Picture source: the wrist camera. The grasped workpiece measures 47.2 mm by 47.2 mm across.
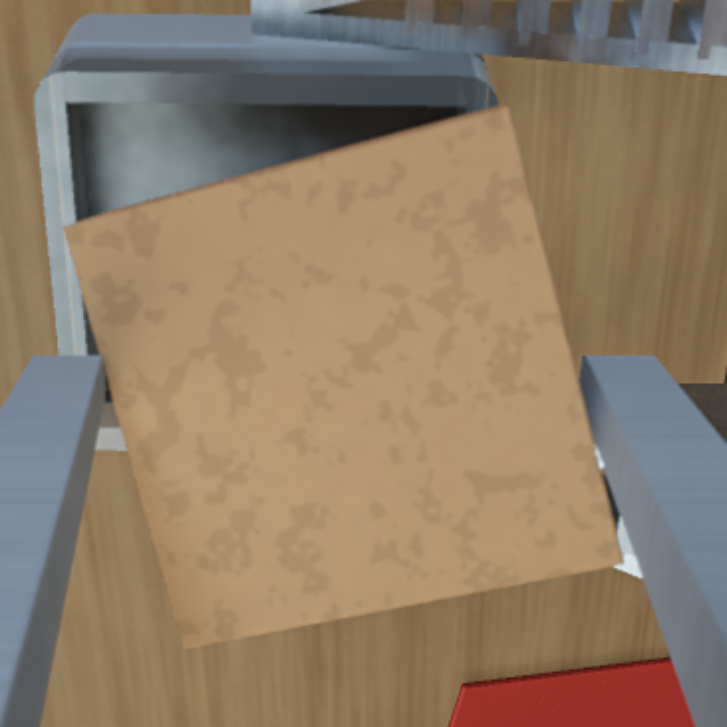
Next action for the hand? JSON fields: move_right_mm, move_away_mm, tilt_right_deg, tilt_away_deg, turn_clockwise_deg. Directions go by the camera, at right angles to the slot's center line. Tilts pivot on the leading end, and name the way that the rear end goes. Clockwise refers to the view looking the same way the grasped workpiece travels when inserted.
{"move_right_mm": -11.7, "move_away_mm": 0.5, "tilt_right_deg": 8, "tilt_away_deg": 20, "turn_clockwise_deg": 17}
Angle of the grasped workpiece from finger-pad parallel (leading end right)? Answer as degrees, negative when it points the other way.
10
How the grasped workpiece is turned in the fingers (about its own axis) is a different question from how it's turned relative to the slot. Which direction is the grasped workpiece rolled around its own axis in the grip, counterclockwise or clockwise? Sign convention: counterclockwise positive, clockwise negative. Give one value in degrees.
15
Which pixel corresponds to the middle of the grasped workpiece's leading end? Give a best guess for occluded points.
[359, 350]
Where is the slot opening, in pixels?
[266, 279]
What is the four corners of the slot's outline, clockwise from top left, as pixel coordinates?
[65, 101], [467, 106], [441, 434], [93, 427]
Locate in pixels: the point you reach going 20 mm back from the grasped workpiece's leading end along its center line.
[339, 390]
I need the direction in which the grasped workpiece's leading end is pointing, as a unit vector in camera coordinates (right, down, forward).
[0.17, -0.14, 0.98]
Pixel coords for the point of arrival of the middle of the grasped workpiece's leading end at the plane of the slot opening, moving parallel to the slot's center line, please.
[355, 276]
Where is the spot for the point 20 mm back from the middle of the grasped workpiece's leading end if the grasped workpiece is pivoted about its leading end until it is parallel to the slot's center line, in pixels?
[364, 453]
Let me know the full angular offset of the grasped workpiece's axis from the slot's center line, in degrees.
22°
